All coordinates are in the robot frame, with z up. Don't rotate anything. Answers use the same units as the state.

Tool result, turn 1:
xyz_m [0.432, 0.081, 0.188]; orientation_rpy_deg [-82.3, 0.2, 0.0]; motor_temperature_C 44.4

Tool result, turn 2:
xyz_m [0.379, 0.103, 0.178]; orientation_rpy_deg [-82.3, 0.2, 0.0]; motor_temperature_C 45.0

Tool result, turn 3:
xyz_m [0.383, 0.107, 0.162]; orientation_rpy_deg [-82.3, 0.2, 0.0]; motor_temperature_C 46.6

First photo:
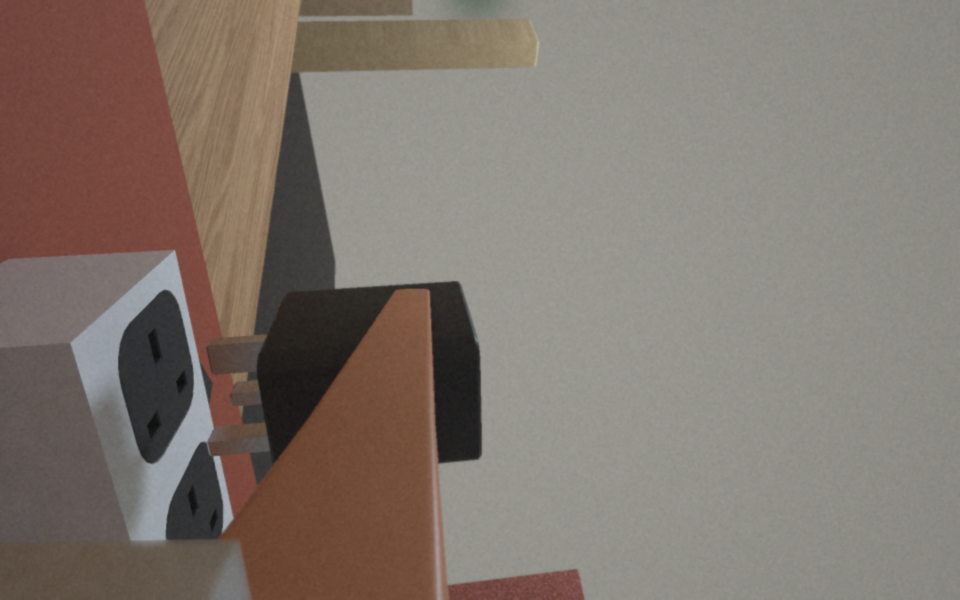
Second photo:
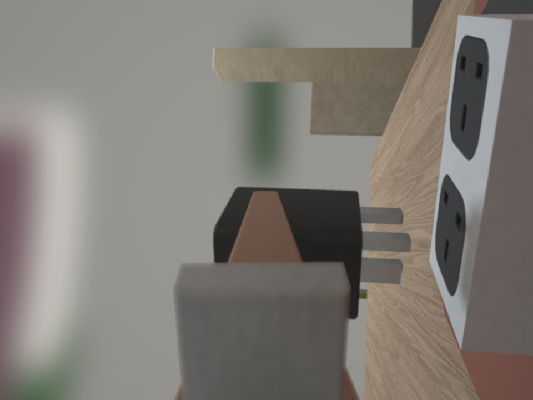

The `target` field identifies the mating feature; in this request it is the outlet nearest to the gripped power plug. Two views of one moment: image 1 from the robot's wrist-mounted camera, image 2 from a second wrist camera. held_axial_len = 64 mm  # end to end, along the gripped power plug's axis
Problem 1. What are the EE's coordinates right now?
[0.383, 0.107, 0.162]
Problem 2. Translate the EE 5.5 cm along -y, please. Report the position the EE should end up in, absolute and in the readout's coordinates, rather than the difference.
[0.383, 0.052, 0.162]
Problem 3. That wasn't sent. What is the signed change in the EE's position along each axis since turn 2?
[0.004, 0.004, -0.016]
